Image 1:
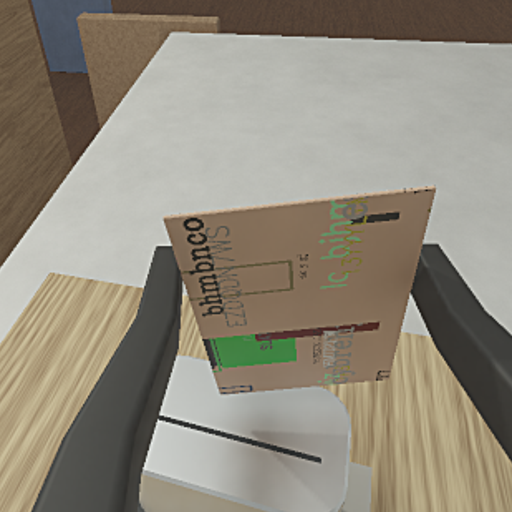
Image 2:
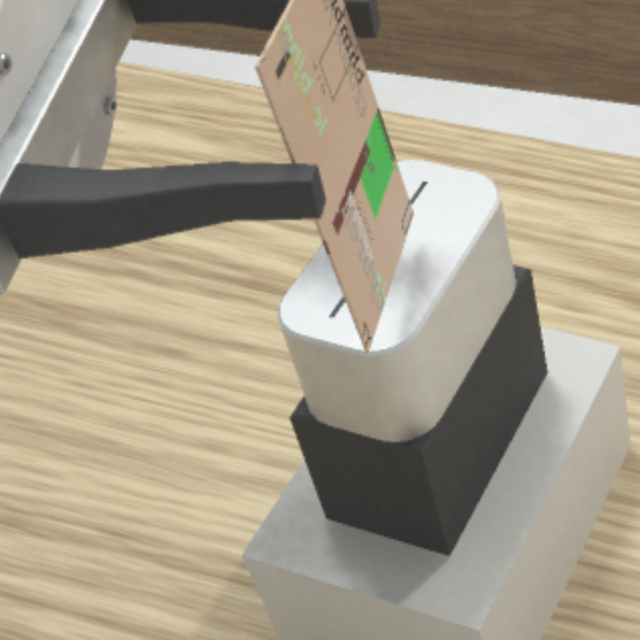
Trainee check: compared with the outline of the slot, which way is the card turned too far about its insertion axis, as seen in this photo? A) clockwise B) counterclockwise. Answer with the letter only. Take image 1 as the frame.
B
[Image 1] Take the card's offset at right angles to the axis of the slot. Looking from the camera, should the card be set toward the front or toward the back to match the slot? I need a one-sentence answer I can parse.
It should be set toward the front.
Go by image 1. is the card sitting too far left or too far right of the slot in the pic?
too far right
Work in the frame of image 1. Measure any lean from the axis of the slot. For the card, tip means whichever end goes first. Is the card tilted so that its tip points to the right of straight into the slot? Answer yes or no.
yes
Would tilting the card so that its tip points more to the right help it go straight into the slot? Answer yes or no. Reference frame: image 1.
no
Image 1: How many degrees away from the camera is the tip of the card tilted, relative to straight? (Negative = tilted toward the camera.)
7°
